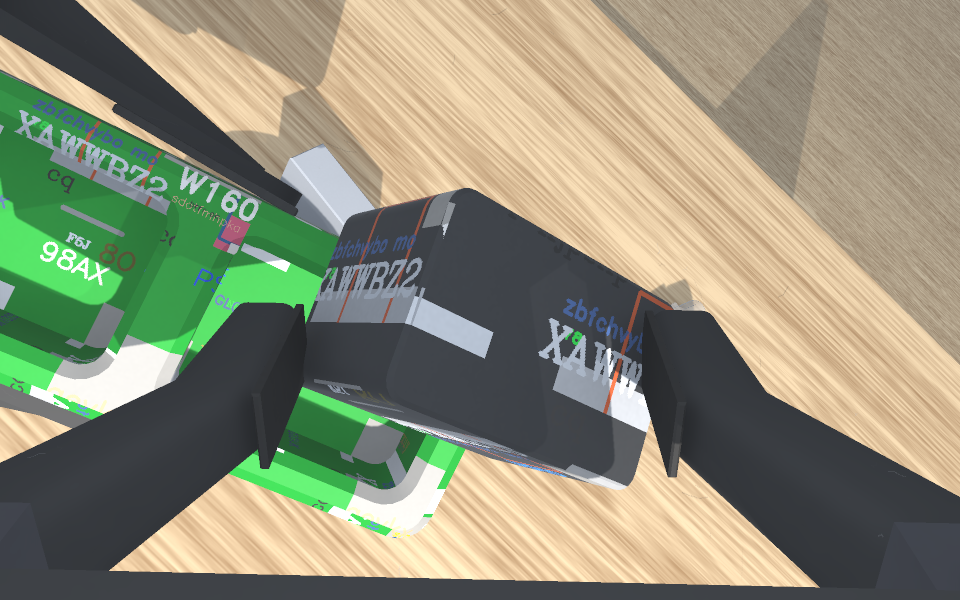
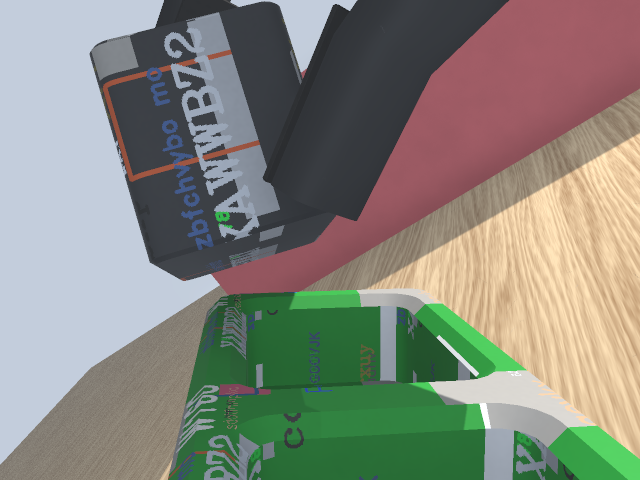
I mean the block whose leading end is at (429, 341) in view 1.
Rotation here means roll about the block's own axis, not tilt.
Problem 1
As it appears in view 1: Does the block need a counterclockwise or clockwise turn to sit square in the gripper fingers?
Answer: Counterclockwise

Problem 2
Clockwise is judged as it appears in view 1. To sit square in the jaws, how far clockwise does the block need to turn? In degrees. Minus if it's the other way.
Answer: -21
